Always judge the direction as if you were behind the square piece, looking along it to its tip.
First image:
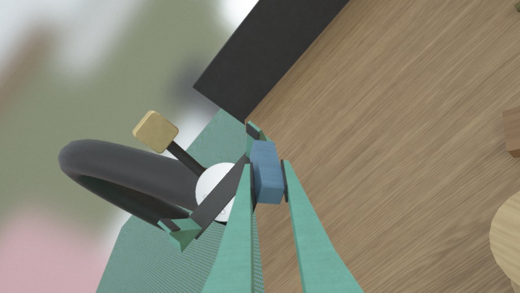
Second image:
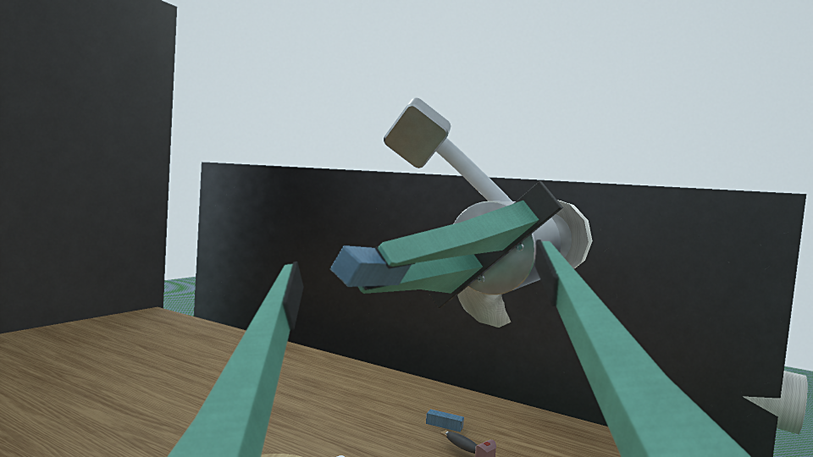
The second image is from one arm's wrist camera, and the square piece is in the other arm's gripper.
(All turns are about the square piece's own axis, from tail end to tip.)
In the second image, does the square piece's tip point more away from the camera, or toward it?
Toward
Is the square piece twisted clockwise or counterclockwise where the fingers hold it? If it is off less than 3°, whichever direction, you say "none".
Clockwise
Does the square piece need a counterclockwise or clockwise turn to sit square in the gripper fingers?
Counterclockwise
